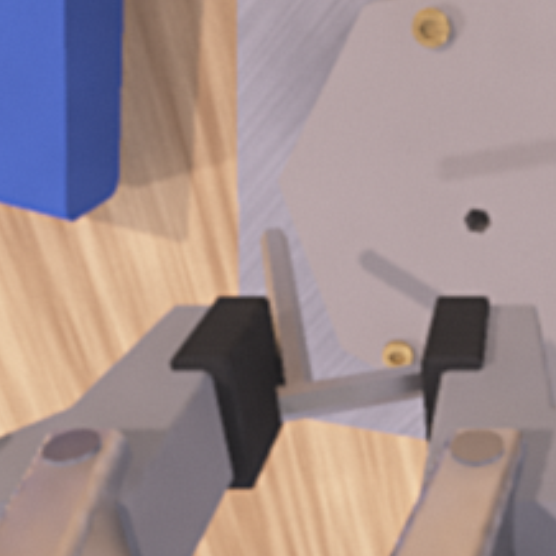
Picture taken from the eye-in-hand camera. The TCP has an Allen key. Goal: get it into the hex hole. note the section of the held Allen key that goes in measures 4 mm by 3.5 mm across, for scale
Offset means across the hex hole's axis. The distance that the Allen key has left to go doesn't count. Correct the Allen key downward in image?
Yes
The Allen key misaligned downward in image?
No
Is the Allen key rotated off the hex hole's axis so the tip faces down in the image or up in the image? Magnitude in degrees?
4° up
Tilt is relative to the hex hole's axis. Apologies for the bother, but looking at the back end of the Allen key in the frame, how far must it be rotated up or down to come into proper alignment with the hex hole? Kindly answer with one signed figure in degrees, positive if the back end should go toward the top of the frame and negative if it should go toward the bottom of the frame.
+4°
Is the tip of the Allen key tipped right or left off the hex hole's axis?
left
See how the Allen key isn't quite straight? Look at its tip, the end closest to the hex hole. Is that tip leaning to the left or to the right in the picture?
Left
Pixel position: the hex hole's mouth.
[477, 221]
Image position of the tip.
[273, 237]
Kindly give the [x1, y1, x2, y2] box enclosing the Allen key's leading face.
[260, 226, 286, 248]
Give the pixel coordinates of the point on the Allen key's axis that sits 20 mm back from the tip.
[283, 299]
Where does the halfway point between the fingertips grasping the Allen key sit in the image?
[360, 357]
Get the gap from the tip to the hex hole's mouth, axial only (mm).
14.9
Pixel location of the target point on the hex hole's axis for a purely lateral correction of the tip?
[464, 256]
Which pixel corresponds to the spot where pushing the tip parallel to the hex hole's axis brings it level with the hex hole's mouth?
[304, 204]
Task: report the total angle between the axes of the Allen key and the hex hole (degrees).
23
